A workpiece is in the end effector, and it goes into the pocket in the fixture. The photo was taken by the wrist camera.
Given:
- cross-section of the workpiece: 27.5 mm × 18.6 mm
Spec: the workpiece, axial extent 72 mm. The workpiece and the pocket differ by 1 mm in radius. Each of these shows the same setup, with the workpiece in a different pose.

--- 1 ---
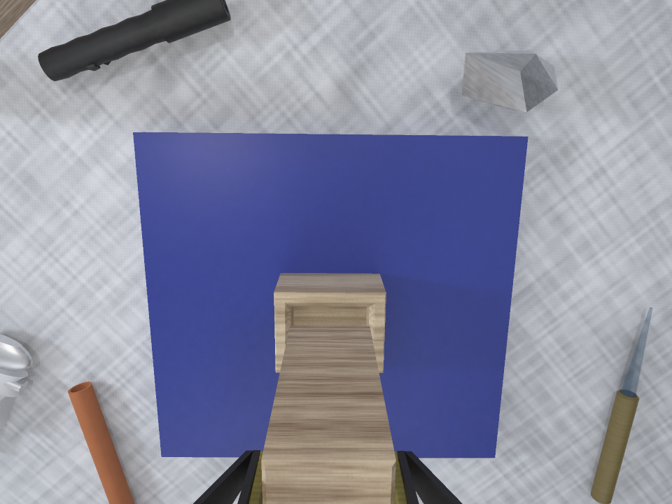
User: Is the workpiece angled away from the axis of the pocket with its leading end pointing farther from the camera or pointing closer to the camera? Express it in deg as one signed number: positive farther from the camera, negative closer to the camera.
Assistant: 0

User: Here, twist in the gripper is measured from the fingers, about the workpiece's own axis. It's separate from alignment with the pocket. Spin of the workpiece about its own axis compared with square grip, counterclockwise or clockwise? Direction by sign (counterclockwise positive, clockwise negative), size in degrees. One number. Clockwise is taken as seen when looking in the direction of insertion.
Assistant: 0

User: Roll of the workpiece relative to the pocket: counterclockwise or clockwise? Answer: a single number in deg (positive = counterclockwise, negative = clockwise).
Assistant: 0

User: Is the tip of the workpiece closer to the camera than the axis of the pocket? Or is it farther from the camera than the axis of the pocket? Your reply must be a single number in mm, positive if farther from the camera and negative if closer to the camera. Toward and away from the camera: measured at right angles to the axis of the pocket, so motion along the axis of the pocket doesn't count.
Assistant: 0.0

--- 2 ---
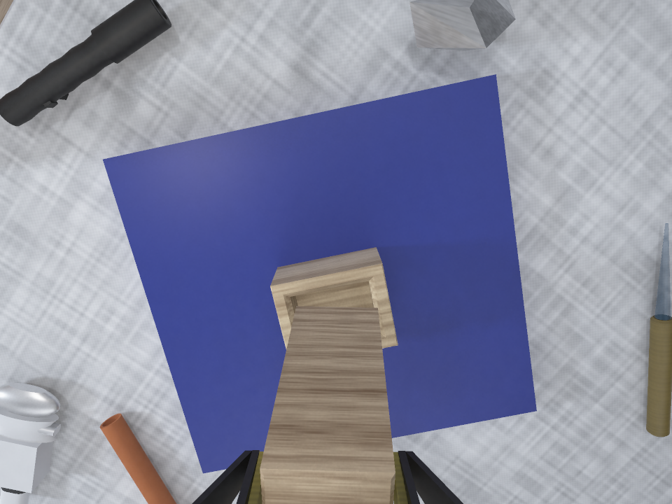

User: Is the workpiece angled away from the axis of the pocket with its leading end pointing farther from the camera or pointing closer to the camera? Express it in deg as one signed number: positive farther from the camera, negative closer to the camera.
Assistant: -7

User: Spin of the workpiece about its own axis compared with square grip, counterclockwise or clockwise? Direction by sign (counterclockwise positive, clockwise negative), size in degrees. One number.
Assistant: 0

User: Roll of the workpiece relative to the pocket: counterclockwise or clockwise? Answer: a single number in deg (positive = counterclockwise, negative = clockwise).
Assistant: -12

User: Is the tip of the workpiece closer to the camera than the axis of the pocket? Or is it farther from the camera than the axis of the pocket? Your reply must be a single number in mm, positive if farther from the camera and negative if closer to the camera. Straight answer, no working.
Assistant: 0.1
